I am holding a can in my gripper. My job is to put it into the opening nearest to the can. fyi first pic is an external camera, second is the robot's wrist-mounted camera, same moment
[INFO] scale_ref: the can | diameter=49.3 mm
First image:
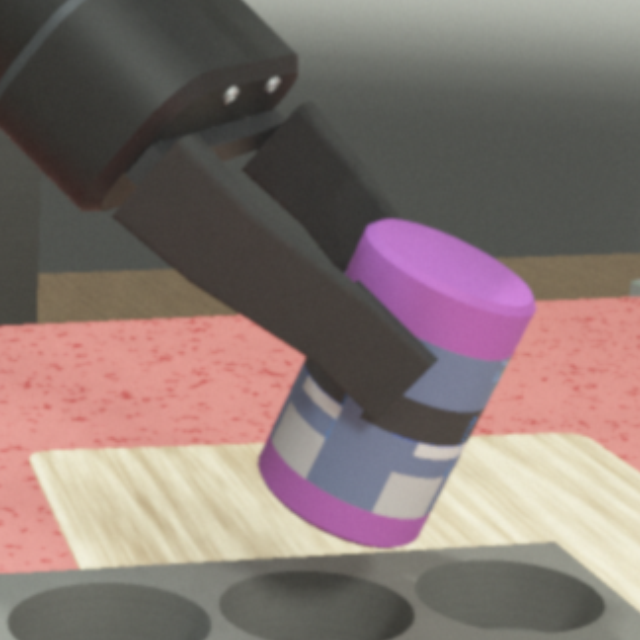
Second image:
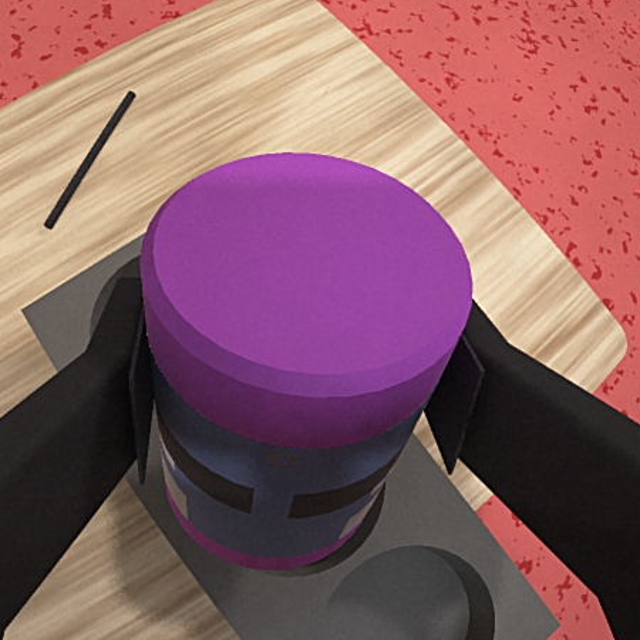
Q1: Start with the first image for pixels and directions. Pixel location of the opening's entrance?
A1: [316, 607]
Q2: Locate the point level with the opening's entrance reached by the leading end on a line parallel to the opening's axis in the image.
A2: [329, 596]
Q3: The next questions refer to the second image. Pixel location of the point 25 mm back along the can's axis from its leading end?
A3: [279, 423]
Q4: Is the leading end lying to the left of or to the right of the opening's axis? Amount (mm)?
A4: 9.3 mm left
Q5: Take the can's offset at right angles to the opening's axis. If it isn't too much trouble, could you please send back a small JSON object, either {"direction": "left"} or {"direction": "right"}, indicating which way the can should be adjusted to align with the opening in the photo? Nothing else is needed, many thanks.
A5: {"direction": "right"}
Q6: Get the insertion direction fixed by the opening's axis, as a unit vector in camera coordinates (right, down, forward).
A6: [-0.01, 0.43, 0.90]
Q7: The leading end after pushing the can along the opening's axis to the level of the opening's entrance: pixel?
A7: [260, 481]
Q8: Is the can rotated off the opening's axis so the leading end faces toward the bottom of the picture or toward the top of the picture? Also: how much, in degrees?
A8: 22° down
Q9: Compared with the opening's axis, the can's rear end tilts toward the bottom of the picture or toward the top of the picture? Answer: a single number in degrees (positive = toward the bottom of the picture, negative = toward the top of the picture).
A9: -22
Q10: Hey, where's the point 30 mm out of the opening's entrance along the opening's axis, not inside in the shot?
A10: [309, 477]
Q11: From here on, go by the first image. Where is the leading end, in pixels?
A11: [336, 500]
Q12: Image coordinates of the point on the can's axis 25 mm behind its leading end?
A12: [373, 424]
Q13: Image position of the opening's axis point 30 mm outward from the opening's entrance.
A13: [323, 504]
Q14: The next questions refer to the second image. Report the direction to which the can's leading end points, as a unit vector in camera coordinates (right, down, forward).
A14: [-0.01, 0.73, 0.68]
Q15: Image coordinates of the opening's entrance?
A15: [293, 484]
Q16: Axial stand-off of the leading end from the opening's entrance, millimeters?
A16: 28.4 mm
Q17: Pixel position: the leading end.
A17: [269, 475]
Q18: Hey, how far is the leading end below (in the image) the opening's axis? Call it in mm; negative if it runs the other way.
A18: -1.0
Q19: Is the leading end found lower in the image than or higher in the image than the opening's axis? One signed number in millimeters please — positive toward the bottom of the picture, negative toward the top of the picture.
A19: -1.0
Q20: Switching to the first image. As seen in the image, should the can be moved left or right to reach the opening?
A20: Left
